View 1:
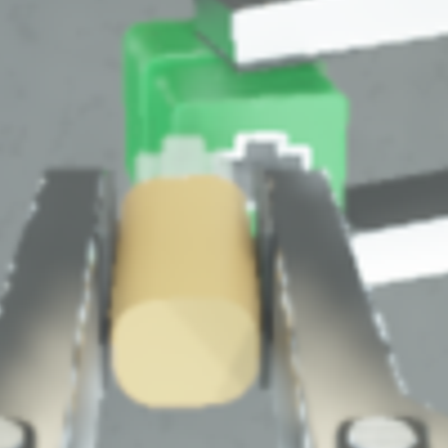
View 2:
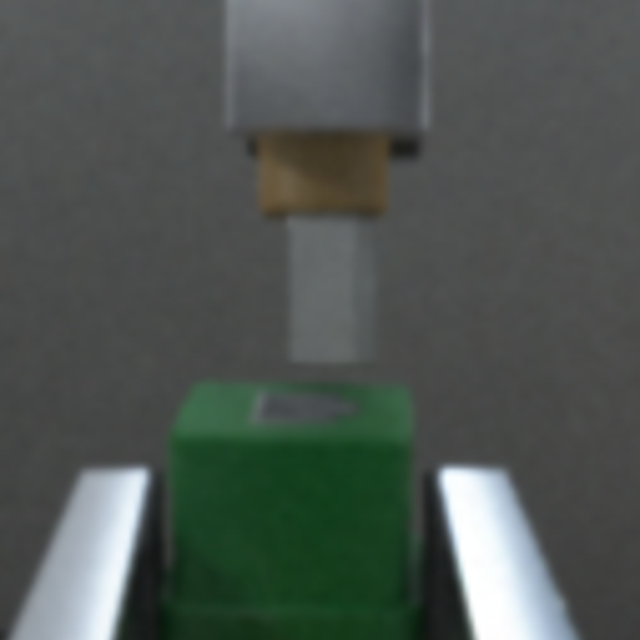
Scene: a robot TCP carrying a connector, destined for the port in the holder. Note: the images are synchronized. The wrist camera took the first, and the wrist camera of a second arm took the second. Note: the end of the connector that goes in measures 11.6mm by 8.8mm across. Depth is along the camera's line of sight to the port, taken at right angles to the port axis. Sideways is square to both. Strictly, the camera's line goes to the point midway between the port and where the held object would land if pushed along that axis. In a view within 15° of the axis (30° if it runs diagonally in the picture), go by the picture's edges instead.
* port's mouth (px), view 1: (260, 179)
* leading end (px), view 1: (185, 176)
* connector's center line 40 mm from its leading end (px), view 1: (185, 324)
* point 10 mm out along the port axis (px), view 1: (279, 208)
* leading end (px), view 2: (322, 365)
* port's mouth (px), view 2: (296, 407)
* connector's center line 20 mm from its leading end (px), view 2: (323, 166)
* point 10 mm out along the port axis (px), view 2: (297, 304)
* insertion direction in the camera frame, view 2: [-0.01, 0.95, 0.30]
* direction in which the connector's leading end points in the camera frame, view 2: [-0.01, 0.99, 0.12]
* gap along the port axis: 2.1 mm
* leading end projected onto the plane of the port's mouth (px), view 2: (321, 384)
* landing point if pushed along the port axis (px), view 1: (182, 170)
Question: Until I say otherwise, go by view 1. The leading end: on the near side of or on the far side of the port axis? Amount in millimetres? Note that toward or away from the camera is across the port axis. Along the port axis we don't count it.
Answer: near side, 6.7 mm
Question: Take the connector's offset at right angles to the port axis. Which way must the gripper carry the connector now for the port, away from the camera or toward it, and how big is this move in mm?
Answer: Away from the camera, 6.7 mm.
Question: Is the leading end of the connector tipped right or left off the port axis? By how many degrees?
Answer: right, 9.6 degrees
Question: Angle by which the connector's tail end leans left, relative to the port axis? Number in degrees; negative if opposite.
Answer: 9.6
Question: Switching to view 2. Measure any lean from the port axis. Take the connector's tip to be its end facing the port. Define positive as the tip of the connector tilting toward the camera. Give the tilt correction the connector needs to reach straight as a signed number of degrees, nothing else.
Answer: -10.7
